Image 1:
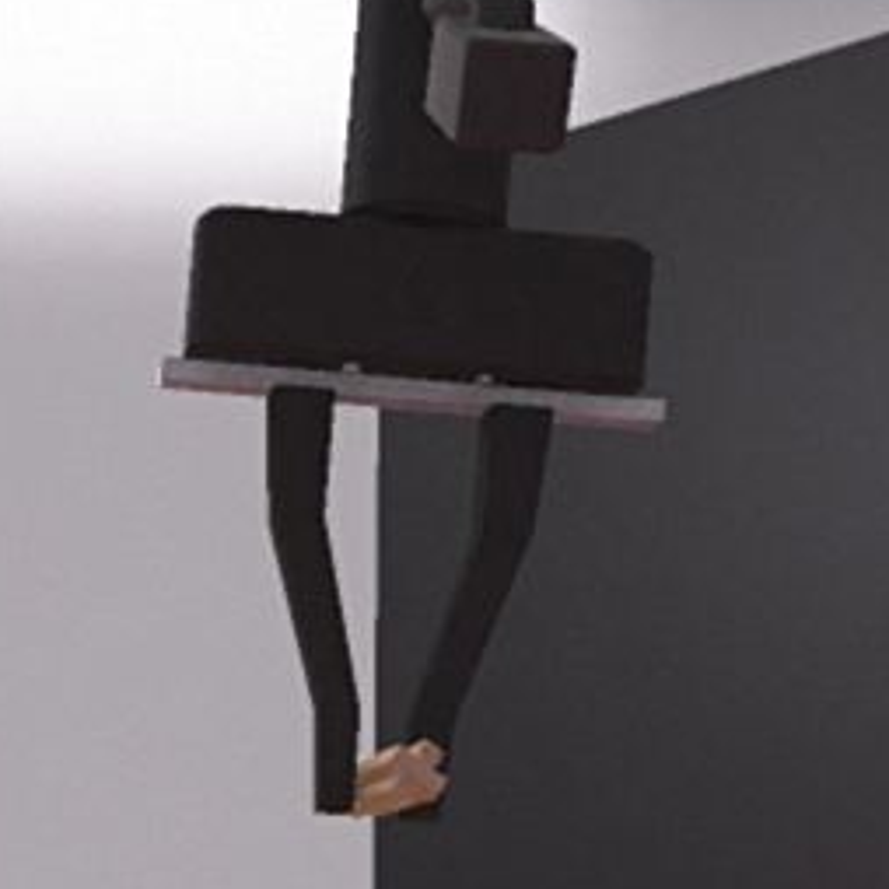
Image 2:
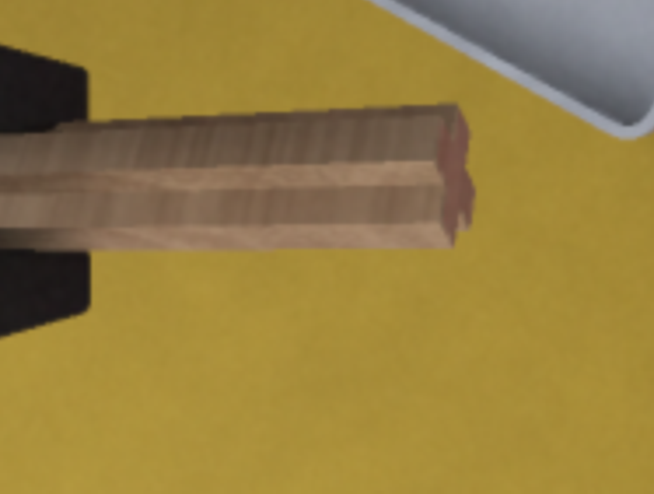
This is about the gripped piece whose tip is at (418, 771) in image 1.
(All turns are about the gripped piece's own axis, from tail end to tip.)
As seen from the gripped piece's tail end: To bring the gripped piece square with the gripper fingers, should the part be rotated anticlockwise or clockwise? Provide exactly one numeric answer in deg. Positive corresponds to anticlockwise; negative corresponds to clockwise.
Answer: -31
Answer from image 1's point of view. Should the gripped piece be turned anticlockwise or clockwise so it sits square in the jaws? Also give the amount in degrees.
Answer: anticlockwise, 31°
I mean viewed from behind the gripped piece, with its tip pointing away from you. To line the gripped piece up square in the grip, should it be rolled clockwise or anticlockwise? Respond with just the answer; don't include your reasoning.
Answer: clockwise
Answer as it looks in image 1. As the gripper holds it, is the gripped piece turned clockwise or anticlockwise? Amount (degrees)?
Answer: clockwise, 31°
